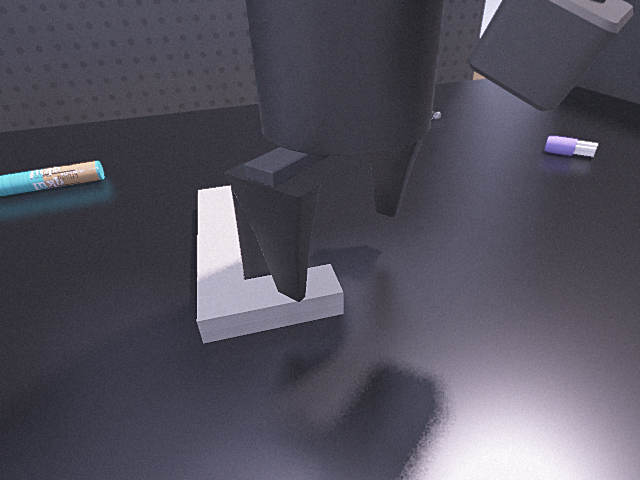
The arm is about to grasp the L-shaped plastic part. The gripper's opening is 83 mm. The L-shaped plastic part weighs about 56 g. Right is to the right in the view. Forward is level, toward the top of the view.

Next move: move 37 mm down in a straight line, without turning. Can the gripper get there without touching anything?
No
